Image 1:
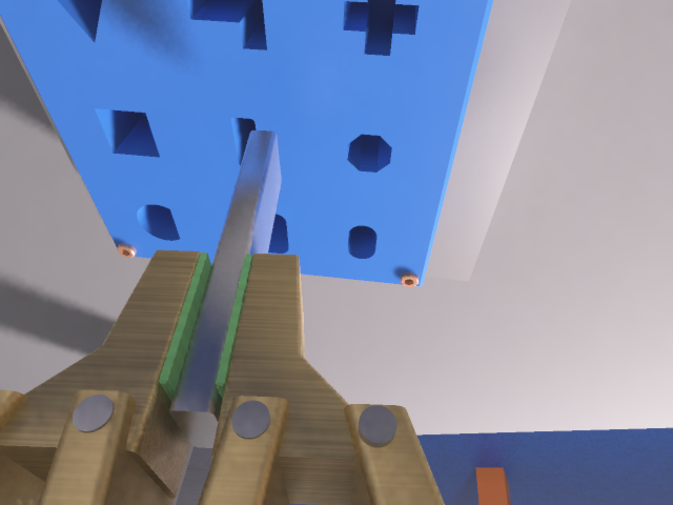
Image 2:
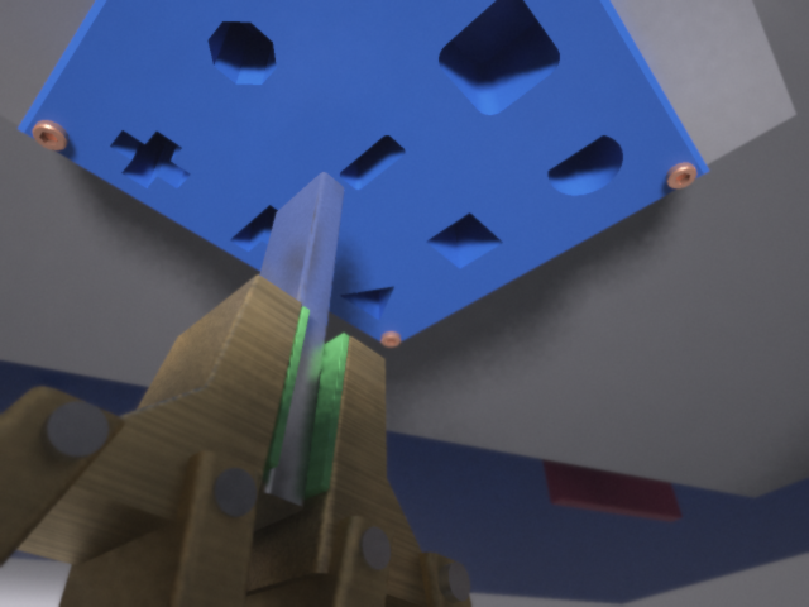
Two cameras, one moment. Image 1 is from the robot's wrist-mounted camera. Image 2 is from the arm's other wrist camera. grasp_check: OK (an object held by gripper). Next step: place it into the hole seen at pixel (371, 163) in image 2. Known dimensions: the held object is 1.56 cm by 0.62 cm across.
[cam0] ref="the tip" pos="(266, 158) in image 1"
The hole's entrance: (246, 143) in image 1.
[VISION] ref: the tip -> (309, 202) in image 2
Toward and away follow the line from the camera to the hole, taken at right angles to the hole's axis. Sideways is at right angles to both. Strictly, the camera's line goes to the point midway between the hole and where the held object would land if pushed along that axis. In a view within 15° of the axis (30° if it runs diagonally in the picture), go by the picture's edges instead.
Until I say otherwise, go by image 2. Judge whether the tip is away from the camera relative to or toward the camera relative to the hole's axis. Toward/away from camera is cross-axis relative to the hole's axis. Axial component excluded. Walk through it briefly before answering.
Image 2: tip at (309, 202), hole at (371, 163)
Image 1: tip at (266, 158), hole at (246, 143)
Let g be the gap along the axis, d the offset away from image 2's camera, and s the offset to the right in image 2
s ≈ -12.6 mm
In image 2 it looks 8.1 mm out along the axis: 0.59 g + 0.8 d + 0.07 s = 8.1
In image 1 it looks 0.9 mm out along the axis: 0.61 g - 0.31 d + 0.72 s = 0.9
Solving: g = 16.0 mm, d = -0.6 mm
So: Toward
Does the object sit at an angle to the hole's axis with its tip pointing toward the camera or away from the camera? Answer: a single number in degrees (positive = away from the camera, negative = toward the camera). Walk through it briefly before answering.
Tip at (309, 202)
20 mm back along its center line: (296, 268)
If it were straight, that would be at (300, 275)
The difference has a component of 6.0 px toward the camera
At about 3.74 px/mm, that's 6.0 / 3.74 = 1.6 mm
Its back end leans asin(1.6 / 20) = 5° that way, so its tip points away from the camera
So: +5
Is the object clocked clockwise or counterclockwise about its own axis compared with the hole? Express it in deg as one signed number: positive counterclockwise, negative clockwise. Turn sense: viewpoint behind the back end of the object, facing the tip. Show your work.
Across its tip, its midline runs from (298, 193) to (321, 211)
Matched to the hole, that would run from (298, 193) to (321, 211)
So it's rolled about 0°
So: 0
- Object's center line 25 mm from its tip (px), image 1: (248, 233)
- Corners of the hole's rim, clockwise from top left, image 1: (230, 117), (254, 119), (261, 168), (239, 166)
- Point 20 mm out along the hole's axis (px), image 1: (225, 188)
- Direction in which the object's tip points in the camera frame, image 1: [0.04, -0.76, 0.65]
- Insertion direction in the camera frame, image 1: [0.12, -0.73, 0.68]
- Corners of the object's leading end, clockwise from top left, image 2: (274, 214), (323, 170), (346, 189), (297, 231)
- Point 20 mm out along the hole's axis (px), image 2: (370, 223)
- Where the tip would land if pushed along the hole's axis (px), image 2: (315, 155)
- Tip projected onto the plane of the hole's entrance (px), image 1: (280, 123)
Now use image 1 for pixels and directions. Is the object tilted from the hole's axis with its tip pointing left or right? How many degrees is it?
5° left
